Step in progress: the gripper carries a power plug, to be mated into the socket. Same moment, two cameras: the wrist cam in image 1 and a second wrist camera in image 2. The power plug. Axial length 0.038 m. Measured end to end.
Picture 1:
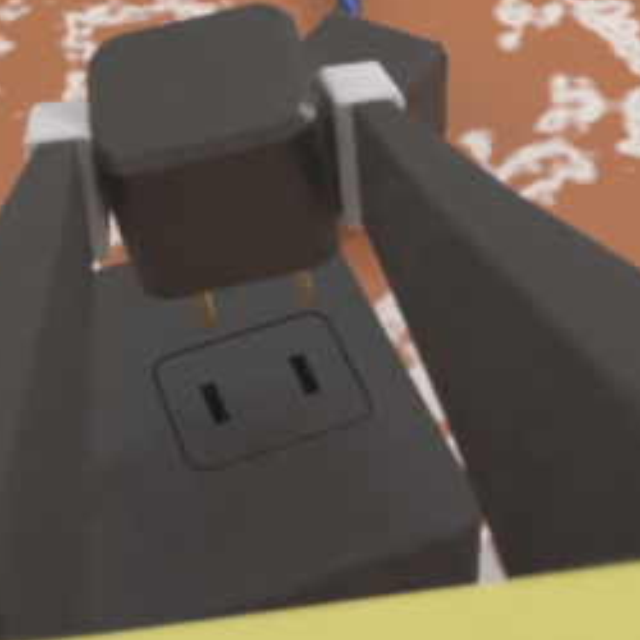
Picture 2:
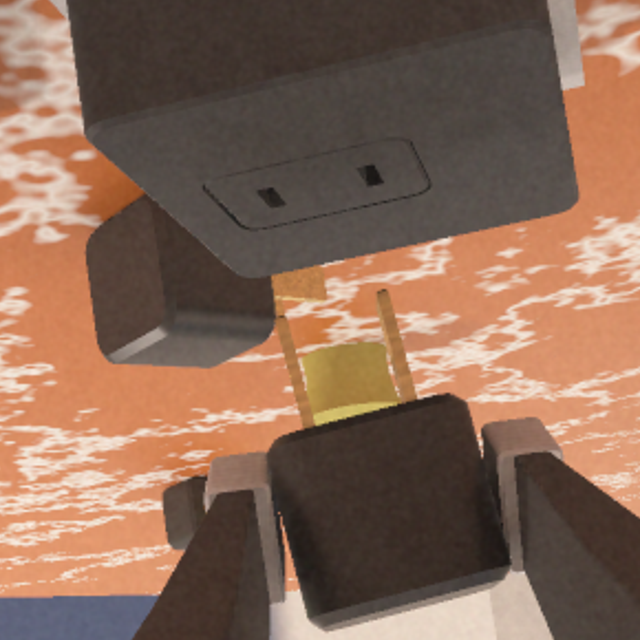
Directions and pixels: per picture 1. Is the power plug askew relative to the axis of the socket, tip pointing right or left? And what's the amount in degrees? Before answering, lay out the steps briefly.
Tip at [257, 305]
30 mm back along its center line: [208, 130]
If it were straight, that would be at [236, 127]
The difference has a component of 28.6 px left
At about 8.88 px/mm, that's 28.6 / 8.88 = 3.2 mm
Its rear end leans asin(3.2 / 30) = 6° that way, so its tip points right
Answer: right, 6°

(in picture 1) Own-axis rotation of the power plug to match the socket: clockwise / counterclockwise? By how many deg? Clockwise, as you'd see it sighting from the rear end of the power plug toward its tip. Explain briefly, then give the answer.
Across its tip, its midline runs from [202, 317] to [312, 292]
Matched to the socket, that would run from [205, 325] to [309, 284]
So it's rolled about 12° clockwise
Answer: counterclockwise, 12°

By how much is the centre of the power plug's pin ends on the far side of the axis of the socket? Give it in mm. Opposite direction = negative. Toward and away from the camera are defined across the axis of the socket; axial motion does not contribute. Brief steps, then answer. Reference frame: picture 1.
Picture 1: tip at [257, 305], socket at [259, 388]
Picture 2: tip at [331, 308], socket at [320, 187]
Let g be the gap along the axis, d the offset away from picture 1's camera, and s the offset to the right in picture 1
s ≈ 0.9 mm
In picture 1 it looks 10.4 mm out along the axis: 0.63 g + 0.78 d = 10.4
In picture 2 it looks 14.5 mm out along the axis: 0.94 g + 0.35 d - 0.02 s = 14.5
Solving: g = 15.0 mm, d = 1.2 mm
Answer: 1.2
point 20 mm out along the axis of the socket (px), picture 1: [247, 287]
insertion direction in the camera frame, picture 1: [0.10, 0.71, 0.69]
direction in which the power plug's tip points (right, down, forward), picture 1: [0.21, 0.70, 0.68]
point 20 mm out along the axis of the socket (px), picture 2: [345, 344]
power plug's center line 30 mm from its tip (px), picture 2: [394, 543]
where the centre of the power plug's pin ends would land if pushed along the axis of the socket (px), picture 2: [313, 192]
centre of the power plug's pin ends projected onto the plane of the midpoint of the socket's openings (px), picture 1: [265, 379]

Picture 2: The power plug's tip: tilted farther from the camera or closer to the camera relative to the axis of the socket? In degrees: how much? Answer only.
closer, 1°

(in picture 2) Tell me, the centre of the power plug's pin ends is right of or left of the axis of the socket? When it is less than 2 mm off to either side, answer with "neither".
neither

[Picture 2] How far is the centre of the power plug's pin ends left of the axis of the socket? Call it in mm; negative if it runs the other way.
1.0
